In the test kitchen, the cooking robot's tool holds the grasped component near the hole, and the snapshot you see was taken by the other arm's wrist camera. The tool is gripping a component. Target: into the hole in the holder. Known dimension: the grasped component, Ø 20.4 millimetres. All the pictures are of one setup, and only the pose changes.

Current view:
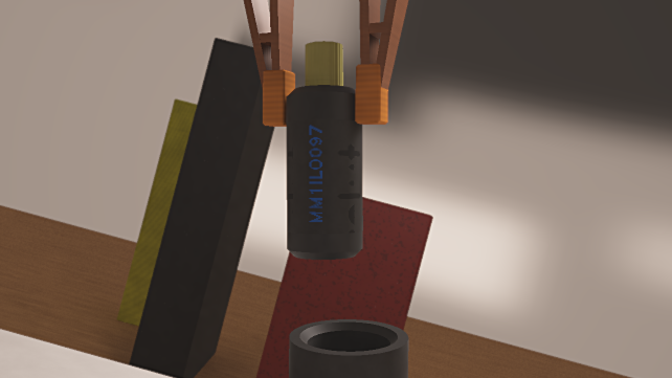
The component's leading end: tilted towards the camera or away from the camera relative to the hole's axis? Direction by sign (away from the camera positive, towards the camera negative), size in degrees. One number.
-2

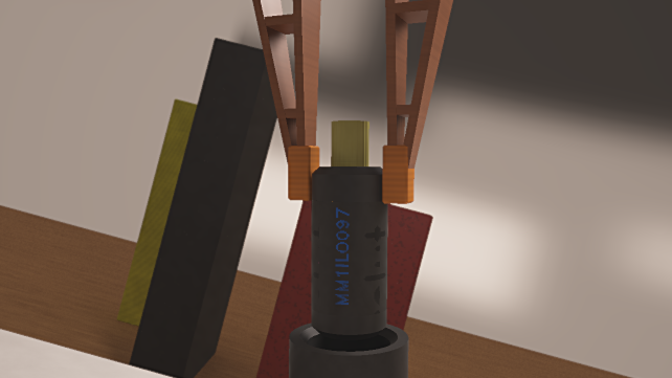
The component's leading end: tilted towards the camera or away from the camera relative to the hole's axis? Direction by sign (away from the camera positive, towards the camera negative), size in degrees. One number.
0

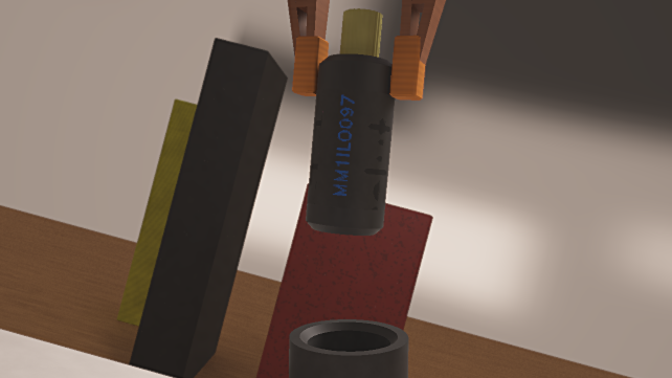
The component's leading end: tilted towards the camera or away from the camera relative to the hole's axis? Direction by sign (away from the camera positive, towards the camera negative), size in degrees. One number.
0

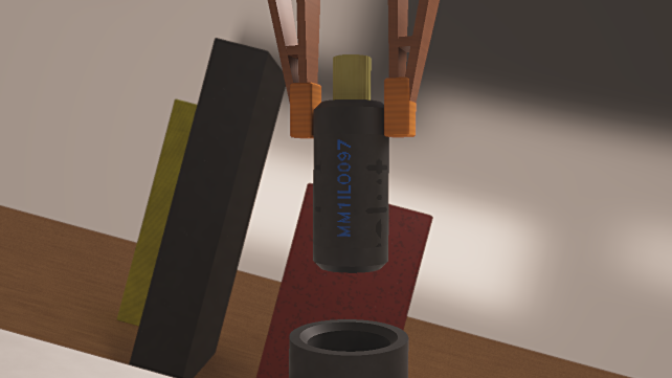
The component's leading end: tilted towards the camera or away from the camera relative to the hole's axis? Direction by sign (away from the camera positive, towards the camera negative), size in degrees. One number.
0

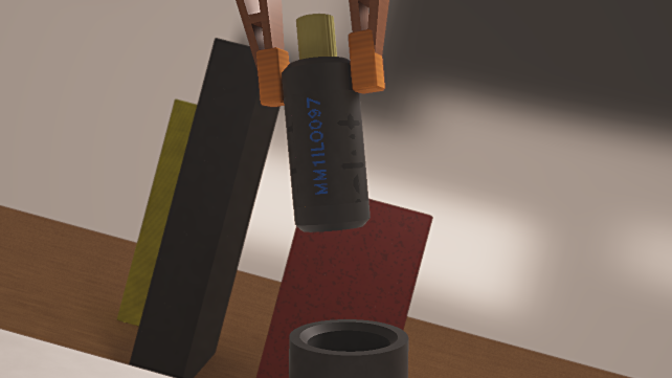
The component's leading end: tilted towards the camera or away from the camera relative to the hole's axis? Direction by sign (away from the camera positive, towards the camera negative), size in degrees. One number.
-2
